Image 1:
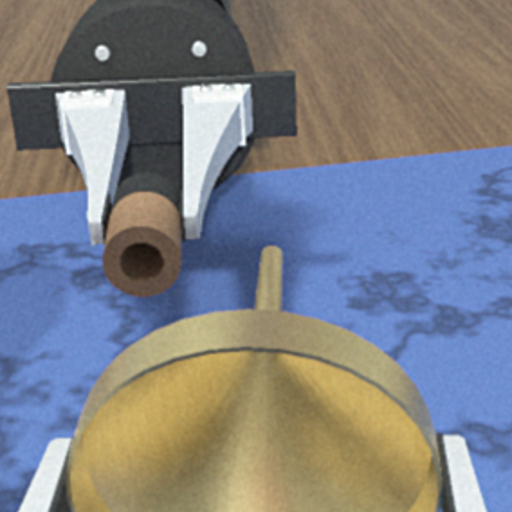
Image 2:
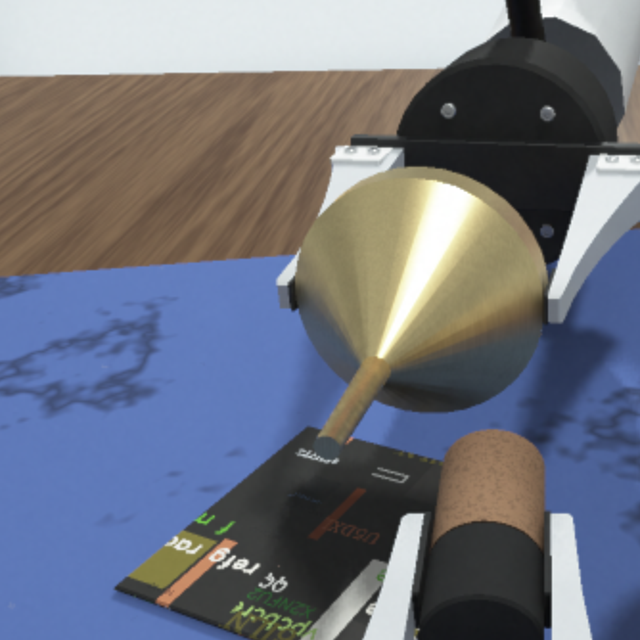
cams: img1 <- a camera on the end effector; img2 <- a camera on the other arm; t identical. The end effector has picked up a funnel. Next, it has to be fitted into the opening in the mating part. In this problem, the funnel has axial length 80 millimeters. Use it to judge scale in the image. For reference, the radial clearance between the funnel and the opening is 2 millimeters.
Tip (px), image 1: [271, 255]
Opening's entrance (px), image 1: [141, 262]
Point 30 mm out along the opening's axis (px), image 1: [136, 319]
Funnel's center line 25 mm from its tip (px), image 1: [267, 314]
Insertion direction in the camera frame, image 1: [-0.12, -0.44, 0.89]
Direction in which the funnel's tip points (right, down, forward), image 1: [0.00, -0.55, 0.84]
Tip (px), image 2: [326, 447]
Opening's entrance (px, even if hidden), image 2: [493, 470]
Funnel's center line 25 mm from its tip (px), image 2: [365, 385]
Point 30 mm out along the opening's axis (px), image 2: [500, 378]
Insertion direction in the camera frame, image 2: [0.00, 0.54, -0.84]
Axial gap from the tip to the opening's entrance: 4.7 mm
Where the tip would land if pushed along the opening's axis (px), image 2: [322, 463]
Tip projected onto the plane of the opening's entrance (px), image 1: [270, 247]

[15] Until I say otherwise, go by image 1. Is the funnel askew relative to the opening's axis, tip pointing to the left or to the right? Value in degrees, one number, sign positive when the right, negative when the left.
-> +7

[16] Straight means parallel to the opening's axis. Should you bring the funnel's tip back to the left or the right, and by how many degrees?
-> The left, 7°

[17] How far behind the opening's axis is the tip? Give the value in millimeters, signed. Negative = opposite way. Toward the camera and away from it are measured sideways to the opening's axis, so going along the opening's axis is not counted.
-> -2.3

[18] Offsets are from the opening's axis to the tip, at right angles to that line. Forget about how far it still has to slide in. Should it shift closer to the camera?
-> No

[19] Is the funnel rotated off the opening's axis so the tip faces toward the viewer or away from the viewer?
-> Toward

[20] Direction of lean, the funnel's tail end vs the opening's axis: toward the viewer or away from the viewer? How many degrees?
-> Away, 7°
